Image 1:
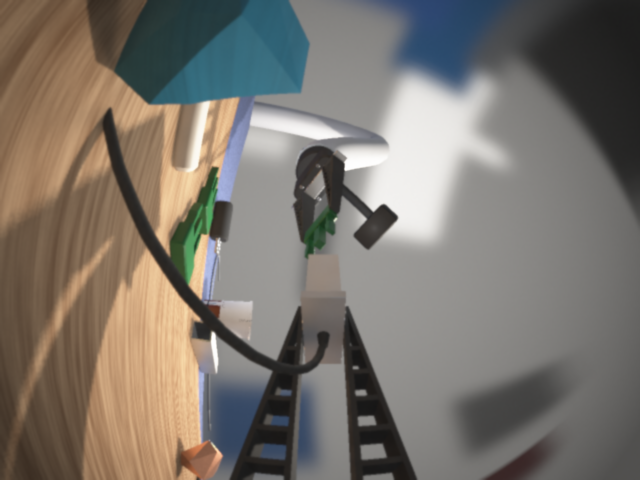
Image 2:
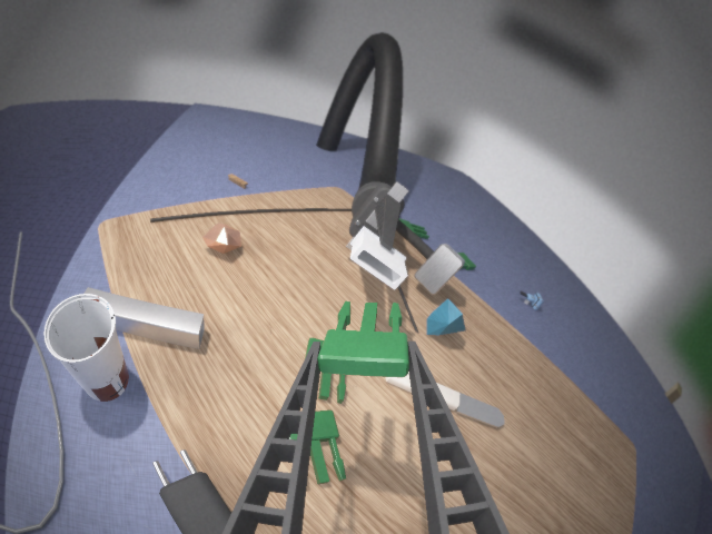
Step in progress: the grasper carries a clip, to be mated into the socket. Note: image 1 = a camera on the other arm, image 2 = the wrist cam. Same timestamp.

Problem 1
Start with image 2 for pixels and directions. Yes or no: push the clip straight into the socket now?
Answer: No. Tilt the clip's rear end 3° right and 3° away from the camera, pivoting on its tip. Twist it 38° clockwise, as seen from its rear end. Move the clip 5 mm right. Then slide it straight in.
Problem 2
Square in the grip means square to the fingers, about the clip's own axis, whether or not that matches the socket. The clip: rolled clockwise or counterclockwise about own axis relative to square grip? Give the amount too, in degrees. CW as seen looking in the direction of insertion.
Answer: 0°
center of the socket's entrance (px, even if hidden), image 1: (323, 286)
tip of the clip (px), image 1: (319, 245)
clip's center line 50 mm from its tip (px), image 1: (320, 222)
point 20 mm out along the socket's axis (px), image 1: (323, 266)
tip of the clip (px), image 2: (371, 307)
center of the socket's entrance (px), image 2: (379, 267)
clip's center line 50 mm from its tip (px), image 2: (362, 368)
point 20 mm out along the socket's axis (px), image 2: (379, 279)
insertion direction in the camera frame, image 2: [0.04, -0.42, 0.90]
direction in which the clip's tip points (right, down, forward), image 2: [0.10, -0.37, 0.92]
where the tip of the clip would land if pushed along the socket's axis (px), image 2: (372, 266)
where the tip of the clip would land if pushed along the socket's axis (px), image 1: (318, 293)
